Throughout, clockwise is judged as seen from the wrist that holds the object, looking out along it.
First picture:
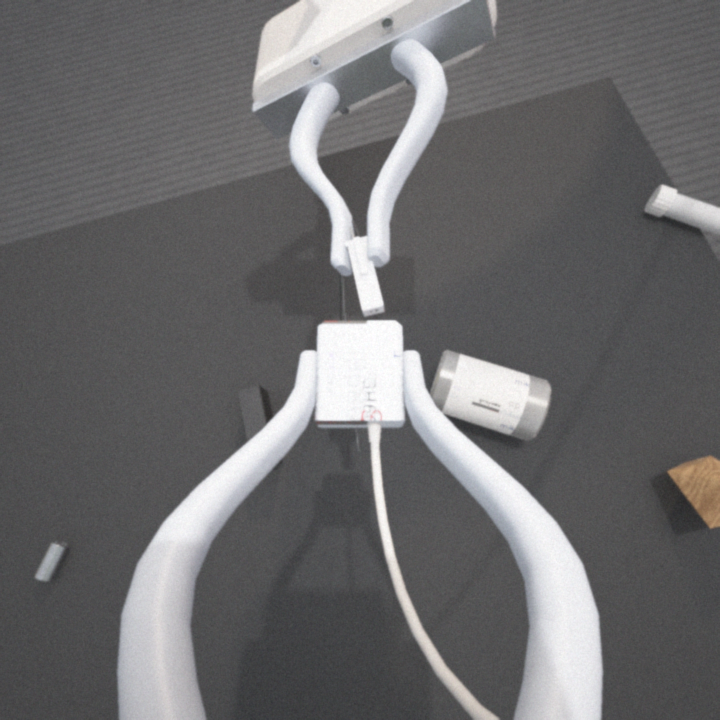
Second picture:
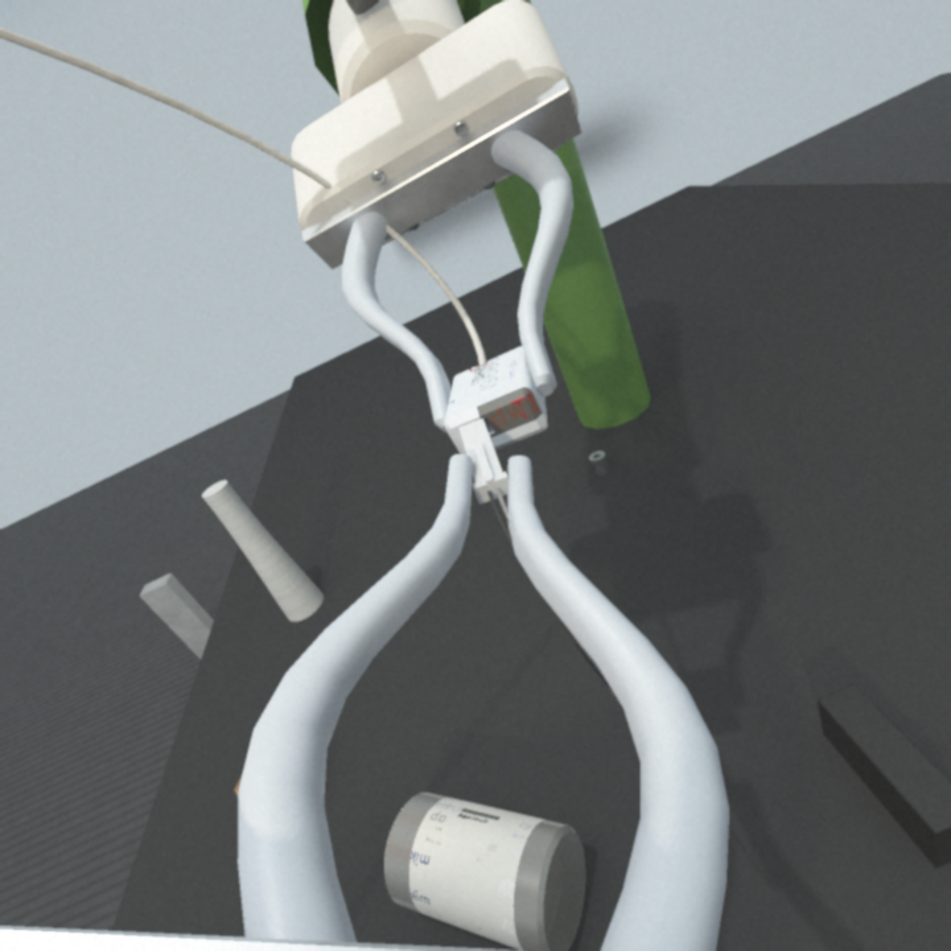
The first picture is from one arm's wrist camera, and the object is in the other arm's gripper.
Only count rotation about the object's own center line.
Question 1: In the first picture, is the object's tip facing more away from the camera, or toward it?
Toward
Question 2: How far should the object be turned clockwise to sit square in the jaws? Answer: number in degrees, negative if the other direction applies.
19
